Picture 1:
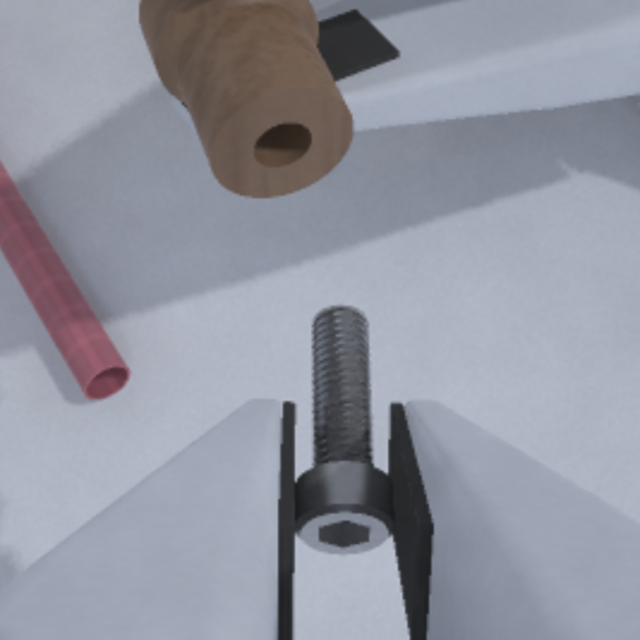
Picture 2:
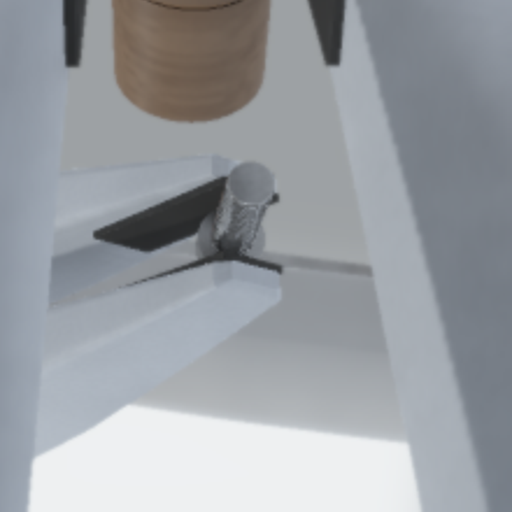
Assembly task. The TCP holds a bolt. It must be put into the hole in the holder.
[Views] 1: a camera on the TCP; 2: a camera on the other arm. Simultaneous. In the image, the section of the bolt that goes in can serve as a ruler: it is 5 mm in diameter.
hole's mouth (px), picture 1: [282, 145]
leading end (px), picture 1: [340, 321]
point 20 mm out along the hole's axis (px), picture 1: [357, 313]
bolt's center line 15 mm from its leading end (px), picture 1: [343, 467]
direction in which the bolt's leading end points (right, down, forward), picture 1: [0.01, -0.85, 0.53]
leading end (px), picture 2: [251, 182]
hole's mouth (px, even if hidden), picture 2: [189, 68]
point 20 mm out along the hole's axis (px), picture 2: [184, 207]
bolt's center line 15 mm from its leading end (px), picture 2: [233, 232]
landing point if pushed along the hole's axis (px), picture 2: [262, 69]
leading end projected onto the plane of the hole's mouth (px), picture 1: [285, 193]
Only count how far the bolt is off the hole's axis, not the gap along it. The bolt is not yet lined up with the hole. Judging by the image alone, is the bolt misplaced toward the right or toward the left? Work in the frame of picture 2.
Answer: Toward the right
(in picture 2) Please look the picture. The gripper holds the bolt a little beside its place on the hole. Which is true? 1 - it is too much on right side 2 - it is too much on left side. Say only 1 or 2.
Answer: 1
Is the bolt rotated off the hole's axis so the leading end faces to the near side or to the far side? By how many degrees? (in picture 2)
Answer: 18° to the near side
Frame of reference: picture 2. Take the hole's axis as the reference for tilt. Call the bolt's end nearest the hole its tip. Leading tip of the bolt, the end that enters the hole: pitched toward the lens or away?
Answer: Toward the lens
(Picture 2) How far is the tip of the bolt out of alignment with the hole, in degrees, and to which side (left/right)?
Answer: 5 degrees, right
